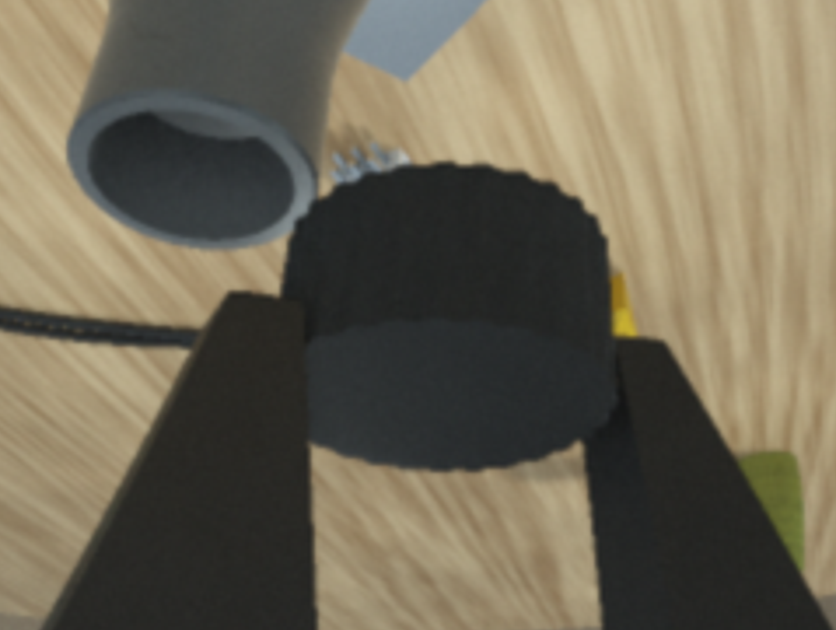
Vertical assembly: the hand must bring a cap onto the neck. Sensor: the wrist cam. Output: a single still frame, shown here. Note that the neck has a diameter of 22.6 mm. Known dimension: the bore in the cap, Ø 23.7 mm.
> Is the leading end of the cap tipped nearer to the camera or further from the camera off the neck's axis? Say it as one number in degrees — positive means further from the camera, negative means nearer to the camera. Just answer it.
0
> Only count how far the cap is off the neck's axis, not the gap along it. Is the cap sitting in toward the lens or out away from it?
out
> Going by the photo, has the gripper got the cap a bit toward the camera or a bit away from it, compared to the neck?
A bit away from the camera, 8 mm.
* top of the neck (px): (189, 180)
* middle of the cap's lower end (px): (447, 261)
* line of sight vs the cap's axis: 56°
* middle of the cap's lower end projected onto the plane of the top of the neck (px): (447, 259)
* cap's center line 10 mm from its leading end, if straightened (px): (442, 356)
